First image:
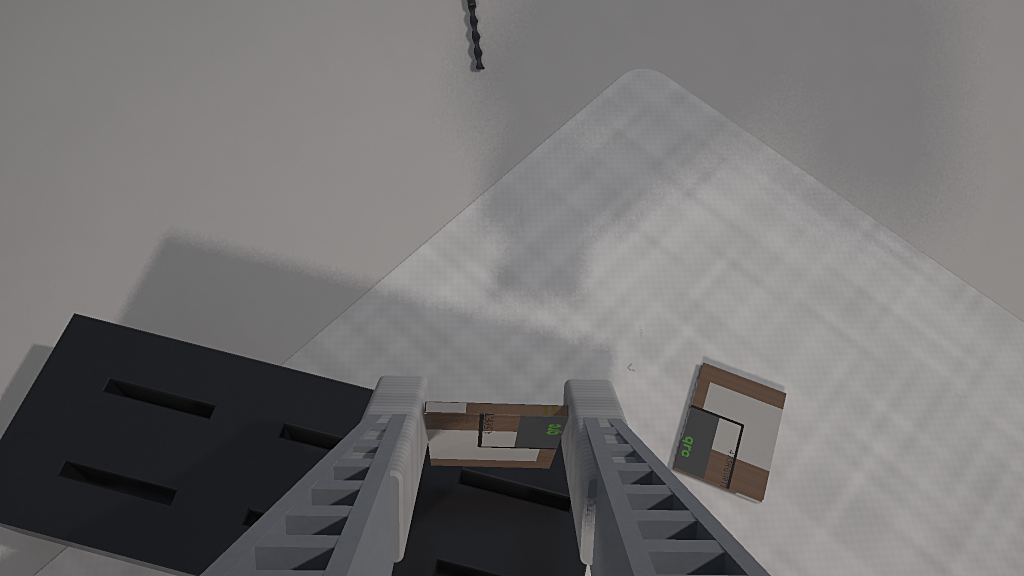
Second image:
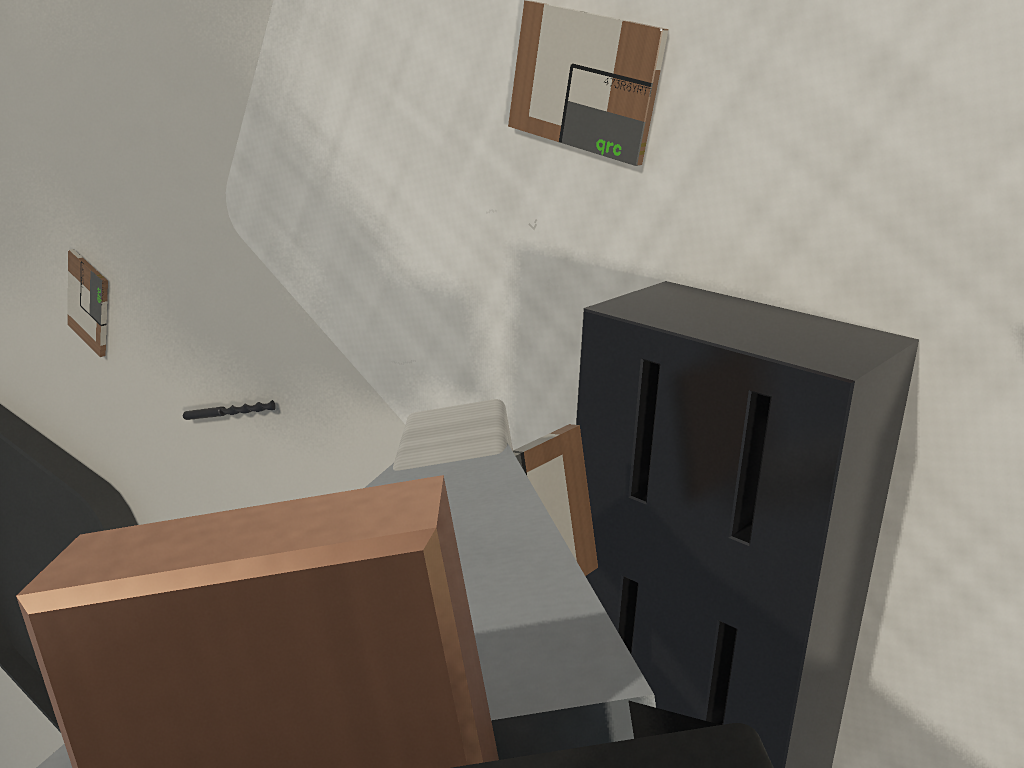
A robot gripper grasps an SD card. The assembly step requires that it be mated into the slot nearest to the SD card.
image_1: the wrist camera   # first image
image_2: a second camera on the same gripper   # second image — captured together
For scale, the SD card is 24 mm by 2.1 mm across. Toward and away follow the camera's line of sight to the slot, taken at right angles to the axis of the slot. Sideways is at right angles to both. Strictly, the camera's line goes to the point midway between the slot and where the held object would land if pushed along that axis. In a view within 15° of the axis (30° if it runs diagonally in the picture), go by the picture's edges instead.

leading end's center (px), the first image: [490, 462]
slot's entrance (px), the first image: [515, 490]
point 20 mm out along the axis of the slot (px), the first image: [522, 467]
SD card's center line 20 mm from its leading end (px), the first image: [494, 431]
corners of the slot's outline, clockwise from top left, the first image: [462, 469], [572, 497], [569, 511], [458, 482]
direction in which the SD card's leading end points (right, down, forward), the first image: [-0.07, 0.48, 0.87]
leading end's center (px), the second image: [584, 496]
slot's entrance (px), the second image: [643, 433]
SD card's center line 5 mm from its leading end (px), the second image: [565, 507]
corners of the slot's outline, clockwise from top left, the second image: [642, 360], [658, 365], [645, 502], [629, 496]
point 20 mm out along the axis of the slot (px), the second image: [571, 471]
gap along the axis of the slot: 14.9 mm
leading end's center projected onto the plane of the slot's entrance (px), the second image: [636, 466]
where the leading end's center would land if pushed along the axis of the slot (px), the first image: [487, 479]
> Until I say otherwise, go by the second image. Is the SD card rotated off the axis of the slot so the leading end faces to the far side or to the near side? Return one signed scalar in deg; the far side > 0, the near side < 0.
-1
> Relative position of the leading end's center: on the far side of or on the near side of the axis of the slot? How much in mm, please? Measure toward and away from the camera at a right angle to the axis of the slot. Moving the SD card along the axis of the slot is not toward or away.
far side, 4.8 mm
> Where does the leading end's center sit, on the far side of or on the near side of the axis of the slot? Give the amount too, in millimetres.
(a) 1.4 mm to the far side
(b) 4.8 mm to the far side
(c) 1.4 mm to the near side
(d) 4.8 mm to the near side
b
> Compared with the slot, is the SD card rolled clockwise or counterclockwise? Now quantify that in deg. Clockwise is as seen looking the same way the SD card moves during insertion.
counterclockwise, 13°
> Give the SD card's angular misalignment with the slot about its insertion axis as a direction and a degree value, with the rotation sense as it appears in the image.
anticlockwise 13 deg
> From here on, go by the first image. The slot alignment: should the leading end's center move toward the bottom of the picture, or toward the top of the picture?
down
